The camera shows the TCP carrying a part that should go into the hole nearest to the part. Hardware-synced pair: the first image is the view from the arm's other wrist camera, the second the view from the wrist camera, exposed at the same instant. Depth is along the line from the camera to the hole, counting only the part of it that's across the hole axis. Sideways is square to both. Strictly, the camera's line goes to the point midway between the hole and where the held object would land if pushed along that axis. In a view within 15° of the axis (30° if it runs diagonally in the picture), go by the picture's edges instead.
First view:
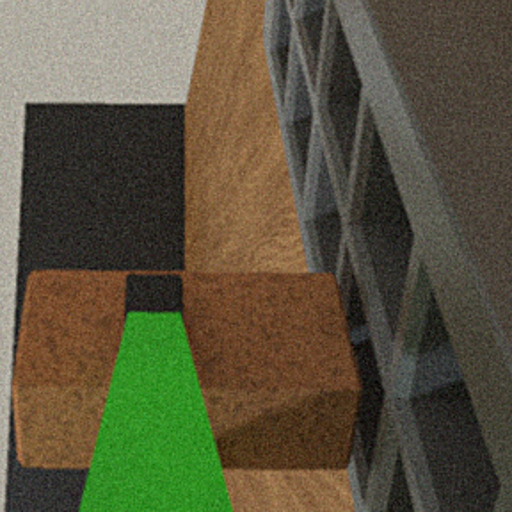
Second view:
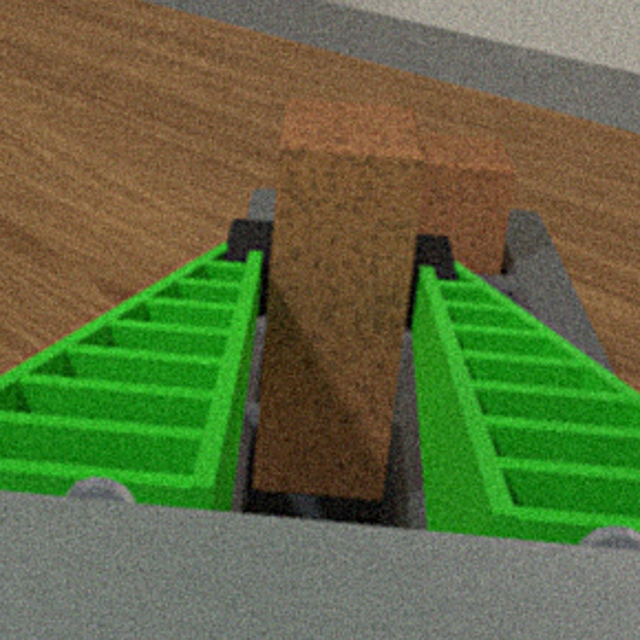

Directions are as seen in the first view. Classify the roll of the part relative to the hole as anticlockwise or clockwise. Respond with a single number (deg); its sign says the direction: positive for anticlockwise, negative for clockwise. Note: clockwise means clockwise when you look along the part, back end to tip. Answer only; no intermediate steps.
0
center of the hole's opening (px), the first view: [354, 367]
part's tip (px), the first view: [344, 368]
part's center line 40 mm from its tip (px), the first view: [81, 365]
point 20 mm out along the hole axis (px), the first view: [222, 365]
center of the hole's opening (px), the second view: [320, 466]
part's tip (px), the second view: [318, 456]
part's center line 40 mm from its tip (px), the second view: [345, 189]
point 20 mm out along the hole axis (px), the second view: [334, 340]
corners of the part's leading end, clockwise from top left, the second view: [267, 417], [371, 426], [374, 501], [259, 490]
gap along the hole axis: 1.4 mm
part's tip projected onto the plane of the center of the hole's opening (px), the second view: [317, 465]
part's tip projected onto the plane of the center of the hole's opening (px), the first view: [353, 368]
